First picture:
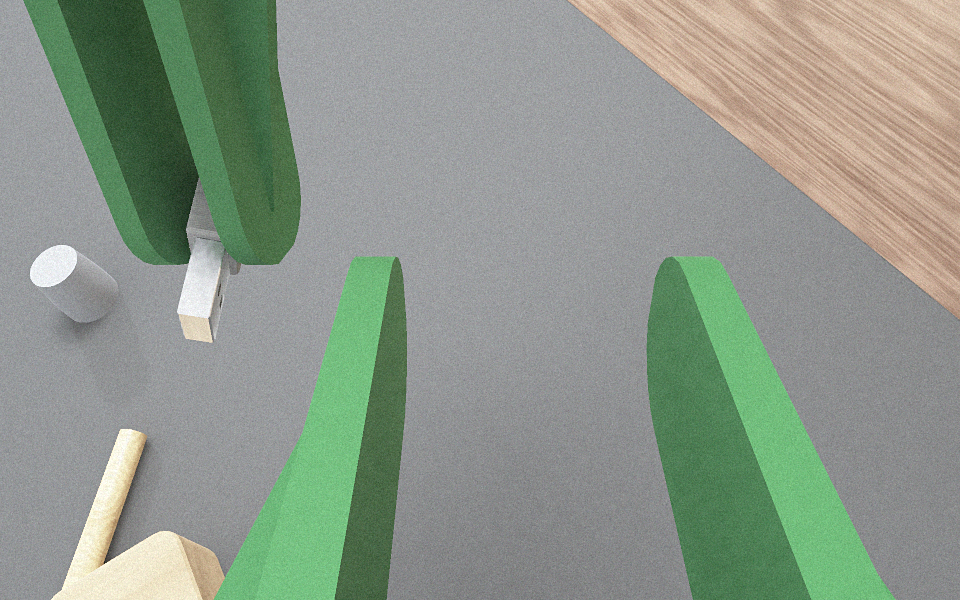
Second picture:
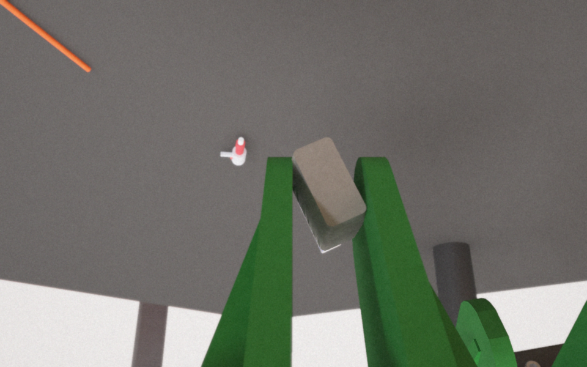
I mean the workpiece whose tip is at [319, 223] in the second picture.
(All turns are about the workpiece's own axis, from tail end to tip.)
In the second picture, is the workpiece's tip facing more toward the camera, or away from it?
Away

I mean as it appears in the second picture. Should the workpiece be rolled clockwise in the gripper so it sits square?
Yes

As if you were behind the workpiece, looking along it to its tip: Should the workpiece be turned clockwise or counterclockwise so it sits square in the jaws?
Clockwise

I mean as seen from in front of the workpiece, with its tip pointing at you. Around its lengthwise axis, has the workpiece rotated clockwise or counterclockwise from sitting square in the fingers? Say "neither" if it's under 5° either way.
Clockwise
